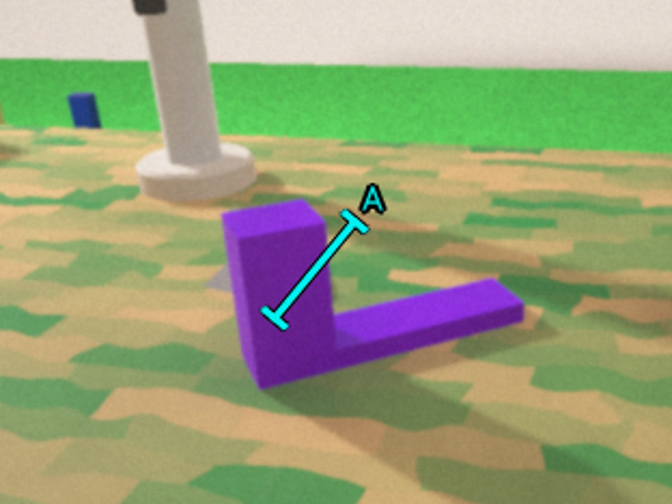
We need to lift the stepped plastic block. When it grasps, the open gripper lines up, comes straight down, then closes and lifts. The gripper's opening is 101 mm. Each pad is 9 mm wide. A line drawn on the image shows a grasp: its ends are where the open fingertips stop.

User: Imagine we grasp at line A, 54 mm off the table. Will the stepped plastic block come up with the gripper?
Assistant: No.
